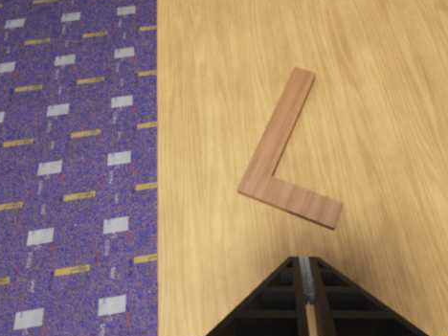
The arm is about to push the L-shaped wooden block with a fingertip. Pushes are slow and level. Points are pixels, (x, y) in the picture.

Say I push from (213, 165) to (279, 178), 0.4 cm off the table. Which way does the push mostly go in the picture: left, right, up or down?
right

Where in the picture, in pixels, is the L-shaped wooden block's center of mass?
(286, 151)

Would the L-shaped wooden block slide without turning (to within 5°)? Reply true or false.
false
